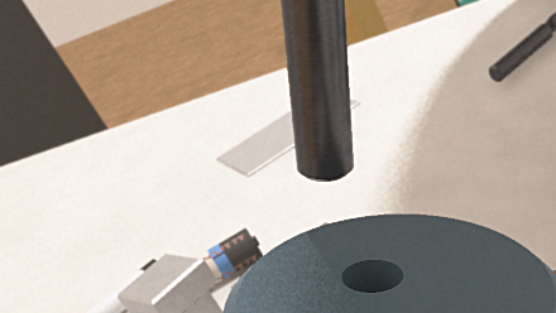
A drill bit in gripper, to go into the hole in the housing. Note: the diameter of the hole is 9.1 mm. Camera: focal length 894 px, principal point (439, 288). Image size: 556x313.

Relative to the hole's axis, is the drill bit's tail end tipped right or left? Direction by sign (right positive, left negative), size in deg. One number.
0
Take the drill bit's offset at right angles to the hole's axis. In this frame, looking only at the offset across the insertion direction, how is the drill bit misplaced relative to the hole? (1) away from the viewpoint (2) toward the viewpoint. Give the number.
1
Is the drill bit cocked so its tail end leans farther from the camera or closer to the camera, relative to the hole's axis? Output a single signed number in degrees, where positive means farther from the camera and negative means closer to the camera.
0
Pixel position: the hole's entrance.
(372, 275)
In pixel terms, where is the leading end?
(325, 171)
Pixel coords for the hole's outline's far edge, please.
(370, 259)
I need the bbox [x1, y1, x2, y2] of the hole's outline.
[341, 259, 403, 292]
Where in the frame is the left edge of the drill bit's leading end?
(302, 173)
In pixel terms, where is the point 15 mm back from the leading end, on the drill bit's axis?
(318, 78)
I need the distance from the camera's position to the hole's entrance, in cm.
13.2 cm
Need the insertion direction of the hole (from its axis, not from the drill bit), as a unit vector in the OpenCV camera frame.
[0.00, 0.84, 0.55]
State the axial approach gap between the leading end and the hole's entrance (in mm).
9.3
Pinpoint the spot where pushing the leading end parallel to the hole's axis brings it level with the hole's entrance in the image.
(329, 224)
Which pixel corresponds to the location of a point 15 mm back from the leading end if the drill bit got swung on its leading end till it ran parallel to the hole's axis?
(318, 78)
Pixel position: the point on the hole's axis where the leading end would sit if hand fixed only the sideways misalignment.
(369, 220)
